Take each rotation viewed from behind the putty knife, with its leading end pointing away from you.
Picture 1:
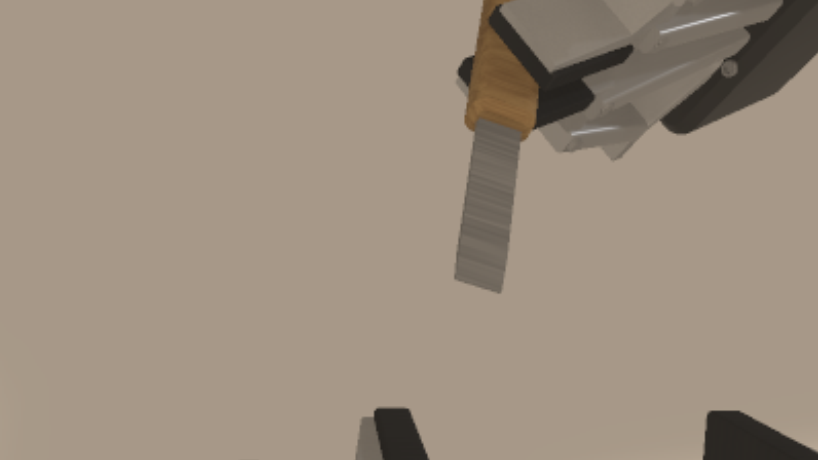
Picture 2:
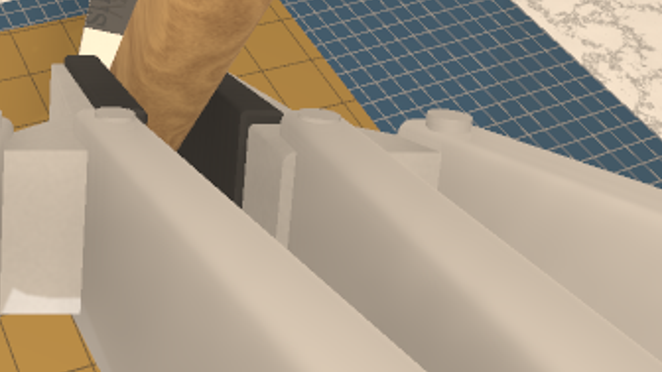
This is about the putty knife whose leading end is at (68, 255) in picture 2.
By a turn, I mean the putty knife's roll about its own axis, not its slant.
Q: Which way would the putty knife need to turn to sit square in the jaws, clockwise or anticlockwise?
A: Anticlockwise
